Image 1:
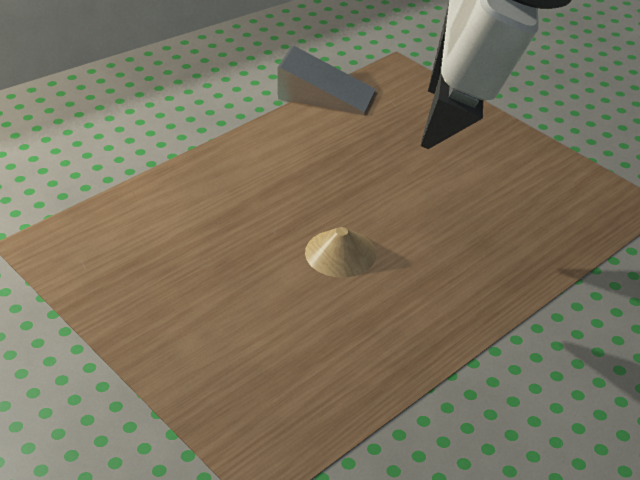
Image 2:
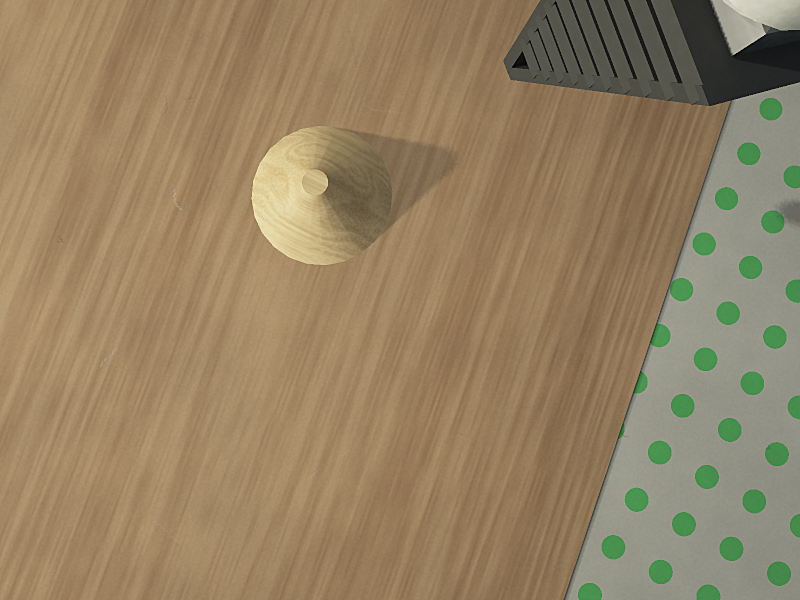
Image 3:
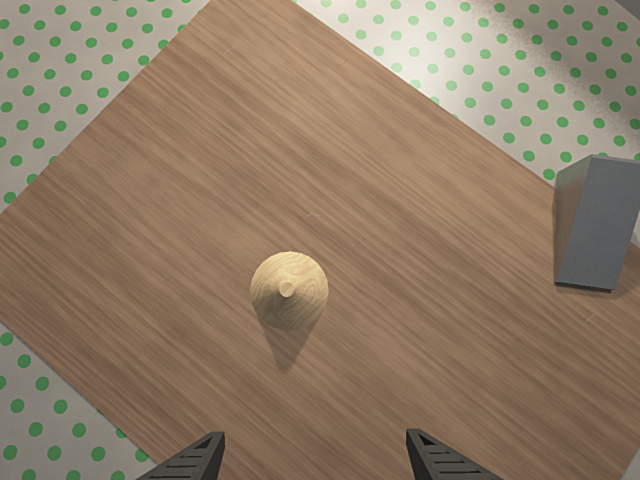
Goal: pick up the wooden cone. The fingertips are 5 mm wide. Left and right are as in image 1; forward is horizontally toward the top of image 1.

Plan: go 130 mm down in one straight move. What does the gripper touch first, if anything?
The table
